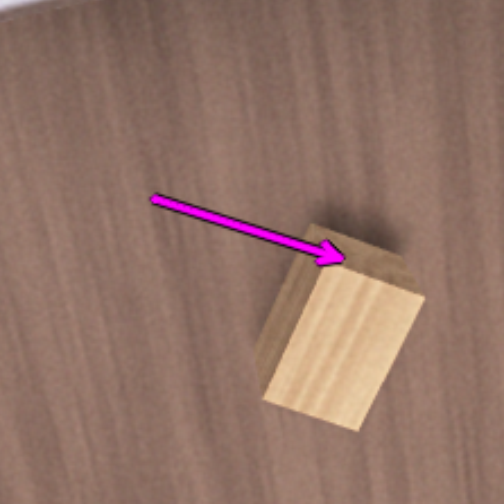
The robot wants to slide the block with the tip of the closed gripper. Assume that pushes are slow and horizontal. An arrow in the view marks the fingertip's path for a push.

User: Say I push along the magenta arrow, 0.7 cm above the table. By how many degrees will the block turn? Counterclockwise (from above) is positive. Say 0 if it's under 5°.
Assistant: -42
